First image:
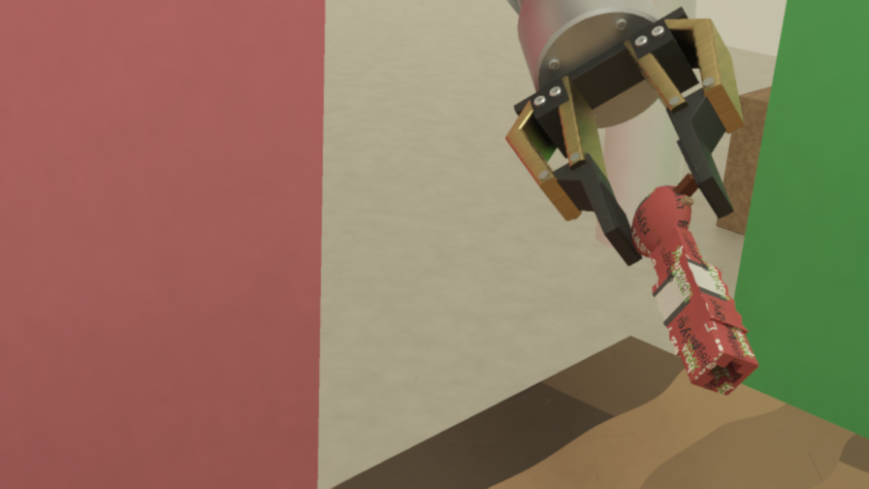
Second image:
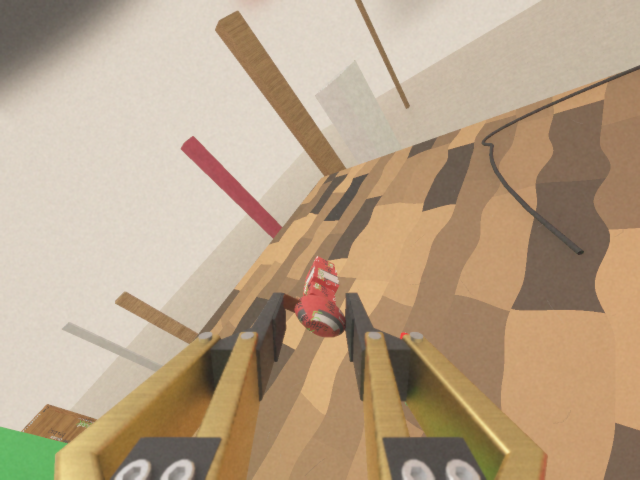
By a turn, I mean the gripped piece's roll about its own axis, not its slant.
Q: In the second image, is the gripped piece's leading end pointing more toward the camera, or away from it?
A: away
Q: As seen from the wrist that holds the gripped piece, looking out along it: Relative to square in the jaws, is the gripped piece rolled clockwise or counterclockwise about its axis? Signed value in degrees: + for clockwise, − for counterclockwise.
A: +26.4
